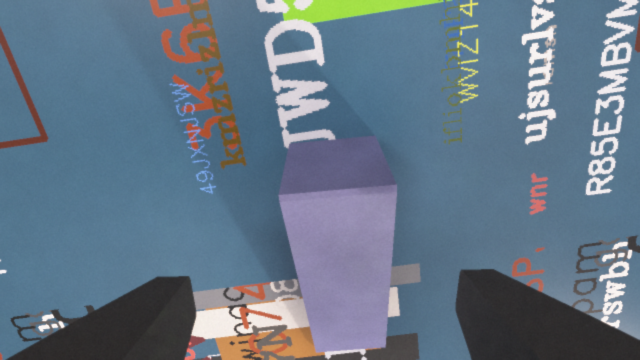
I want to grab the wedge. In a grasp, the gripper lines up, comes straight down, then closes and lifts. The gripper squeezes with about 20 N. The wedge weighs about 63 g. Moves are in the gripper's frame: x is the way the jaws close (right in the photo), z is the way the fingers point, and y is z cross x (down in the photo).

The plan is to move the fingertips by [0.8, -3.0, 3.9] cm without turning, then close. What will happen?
It's held firmly, and lifts cleanly.
